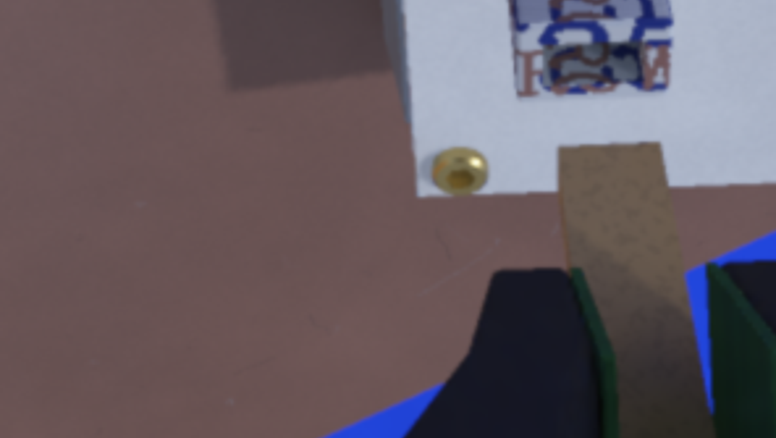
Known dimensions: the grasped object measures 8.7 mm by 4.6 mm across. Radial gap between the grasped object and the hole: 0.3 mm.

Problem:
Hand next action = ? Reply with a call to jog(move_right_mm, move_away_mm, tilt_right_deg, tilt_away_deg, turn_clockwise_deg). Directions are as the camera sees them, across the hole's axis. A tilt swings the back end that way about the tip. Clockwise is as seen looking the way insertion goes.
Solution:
jog(0.0, -0.2, 0, 0, 0)

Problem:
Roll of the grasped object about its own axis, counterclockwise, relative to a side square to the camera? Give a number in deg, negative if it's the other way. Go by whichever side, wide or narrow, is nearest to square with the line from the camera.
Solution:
-7

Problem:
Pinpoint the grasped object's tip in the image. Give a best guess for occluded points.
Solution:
(607, 157)

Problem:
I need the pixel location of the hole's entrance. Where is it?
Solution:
(593, 63)

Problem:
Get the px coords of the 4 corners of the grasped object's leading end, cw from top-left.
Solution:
(562, 145), (653, 141), (651, 169), (562, 173)

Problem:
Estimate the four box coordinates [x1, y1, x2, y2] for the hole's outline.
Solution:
[542, 40, 647, 86]

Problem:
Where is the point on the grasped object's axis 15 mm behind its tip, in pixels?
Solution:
(628, 299)

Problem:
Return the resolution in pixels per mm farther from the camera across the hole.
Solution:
7.8

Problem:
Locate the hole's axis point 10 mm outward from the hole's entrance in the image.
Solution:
(605, 144)

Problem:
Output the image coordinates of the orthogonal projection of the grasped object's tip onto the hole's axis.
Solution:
(607, 156)

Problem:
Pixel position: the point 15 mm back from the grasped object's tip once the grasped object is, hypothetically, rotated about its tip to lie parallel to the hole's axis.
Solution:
(627, 299)

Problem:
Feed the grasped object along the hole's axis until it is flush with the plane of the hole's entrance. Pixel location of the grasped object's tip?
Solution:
(593, 65)
